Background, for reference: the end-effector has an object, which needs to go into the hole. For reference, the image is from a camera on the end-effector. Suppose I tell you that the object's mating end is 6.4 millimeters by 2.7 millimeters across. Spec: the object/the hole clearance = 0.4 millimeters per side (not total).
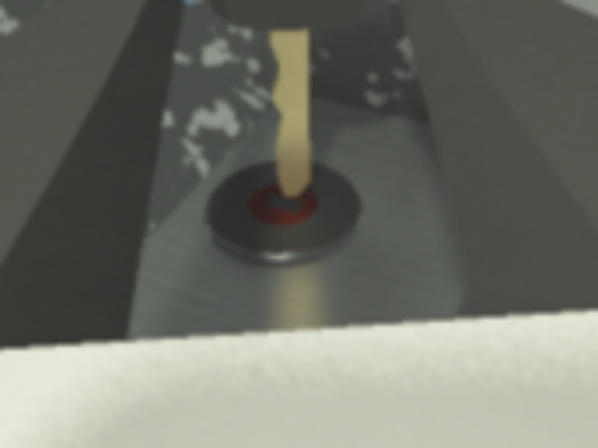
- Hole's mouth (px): (283, 203)
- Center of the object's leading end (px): (290, 191)
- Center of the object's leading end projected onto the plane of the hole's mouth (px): (290, 192)

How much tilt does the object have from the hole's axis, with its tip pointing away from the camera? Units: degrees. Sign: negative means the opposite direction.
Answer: 2

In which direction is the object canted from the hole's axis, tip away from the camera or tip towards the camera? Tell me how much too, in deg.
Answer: 2° away

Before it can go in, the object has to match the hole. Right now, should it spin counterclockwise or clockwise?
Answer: clockwise

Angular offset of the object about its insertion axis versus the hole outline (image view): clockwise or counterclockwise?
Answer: counterclockwise

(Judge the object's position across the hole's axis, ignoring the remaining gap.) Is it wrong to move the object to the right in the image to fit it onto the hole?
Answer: Yes

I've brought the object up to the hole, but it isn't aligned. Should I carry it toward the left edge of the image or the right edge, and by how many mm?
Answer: The left edge, 1 mm

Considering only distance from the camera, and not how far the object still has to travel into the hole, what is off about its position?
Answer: It is too far from the camera

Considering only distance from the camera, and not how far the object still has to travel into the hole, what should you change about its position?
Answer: Move it closer to the camera

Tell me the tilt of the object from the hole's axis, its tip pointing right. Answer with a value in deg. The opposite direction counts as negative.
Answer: -1

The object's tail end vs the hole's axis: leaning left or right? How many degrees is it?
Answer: 1° right
